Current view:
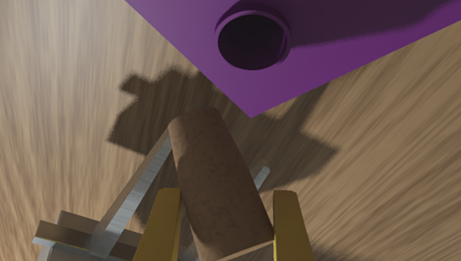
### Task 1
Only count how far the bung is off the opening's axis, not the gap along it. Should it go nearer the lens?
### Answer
Yes
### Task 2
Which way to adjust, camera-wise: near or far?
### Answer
Near.
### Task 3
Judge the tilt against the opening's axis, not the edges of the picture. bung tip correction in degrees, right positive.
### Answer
25
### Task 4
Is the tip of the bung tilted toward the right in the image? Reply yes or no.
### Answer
no
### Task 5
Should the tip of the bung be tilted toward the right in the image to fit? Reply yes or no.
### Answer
yes
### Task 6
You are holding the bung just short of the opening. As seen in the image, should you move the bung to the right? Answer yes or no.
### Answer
Yes
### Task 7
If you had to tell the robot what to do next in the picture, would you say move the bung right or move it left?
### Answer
I'd say move it right.
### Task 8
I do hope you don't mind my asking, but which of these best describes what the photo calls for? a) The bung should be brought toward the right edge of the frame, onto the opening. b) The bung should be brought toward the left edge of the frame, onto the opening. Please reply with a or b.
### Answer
a
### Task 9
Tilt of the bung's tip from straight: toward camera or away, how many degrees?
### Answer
Toward, 18°
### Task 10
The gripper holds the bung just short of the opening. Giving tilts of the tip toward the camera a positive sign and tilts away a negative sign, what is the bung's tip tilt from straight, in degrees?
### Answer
+18°
